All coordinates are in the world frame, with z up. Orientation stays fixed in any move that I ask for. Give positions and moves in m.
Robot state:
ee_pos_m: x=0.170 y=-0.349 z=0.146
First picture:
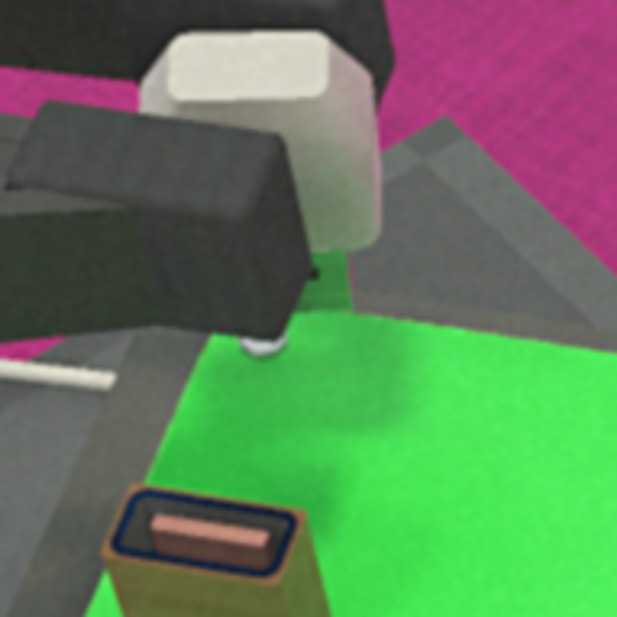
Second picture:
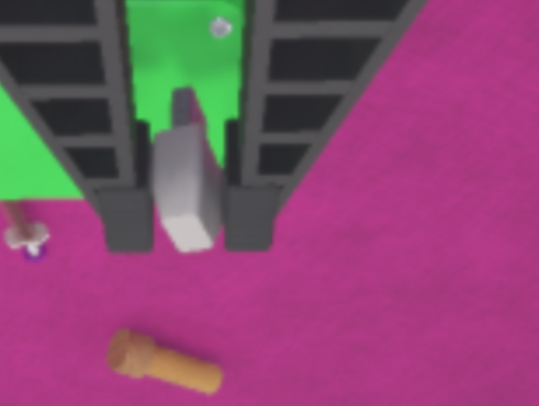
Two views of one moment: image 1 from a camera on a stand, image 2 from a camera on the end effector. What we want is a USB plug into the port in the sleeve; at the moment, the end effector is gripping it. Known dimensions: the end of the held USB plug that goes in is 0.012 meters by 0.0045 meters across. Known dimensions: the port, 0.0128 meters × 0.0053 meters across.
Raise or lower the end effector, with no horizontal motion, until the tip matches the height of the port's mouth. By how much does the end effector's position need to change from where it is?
x=0.000 y=0.000 z=-0.001
